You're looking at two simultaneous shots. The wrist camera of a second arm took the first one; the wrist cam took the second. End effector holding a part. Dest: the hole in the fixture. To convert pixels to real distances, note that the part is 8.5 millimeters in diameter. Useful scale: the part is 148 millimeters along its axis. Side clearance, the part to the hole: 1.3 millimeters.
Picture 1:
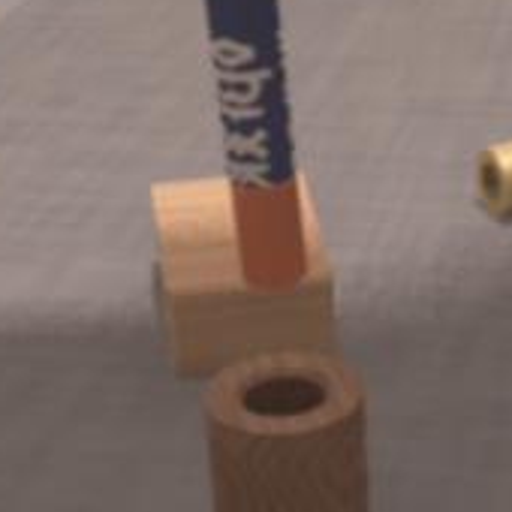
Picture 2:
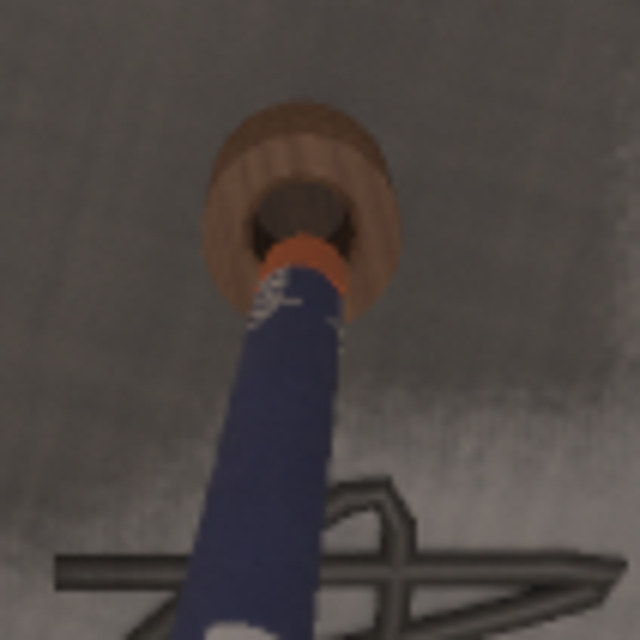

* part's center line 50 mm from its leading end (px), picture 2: (281, 410)
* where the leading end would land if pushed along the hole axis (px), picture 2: (302, 245)
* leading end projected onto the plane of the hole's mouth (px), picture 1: (283, 395)
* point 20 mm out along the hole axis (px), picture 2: (304, 270)
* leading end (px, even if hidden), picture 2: (303, 275)
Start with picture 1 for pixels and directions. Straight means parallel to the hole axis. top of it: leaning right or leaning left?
left
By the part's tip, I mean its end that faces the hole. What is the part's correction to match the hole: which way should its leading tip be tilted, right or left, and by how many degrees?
Left, 3 degrees
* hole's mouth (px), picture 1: (283, 391)
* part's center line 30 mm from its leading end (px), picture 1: (248, 55)
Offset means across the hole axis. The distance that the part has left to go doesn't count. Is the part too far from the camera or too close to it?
Too close to the camera, by 1.1 mm.
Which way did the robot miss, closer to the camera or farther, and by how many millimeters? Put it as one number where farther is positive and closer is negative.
-1.1 mm
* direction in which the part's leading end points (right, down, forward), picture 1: [0.07, 0.86, 0.50]
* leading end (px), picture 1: (275, 279)
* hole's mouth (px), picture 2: (302, 235)
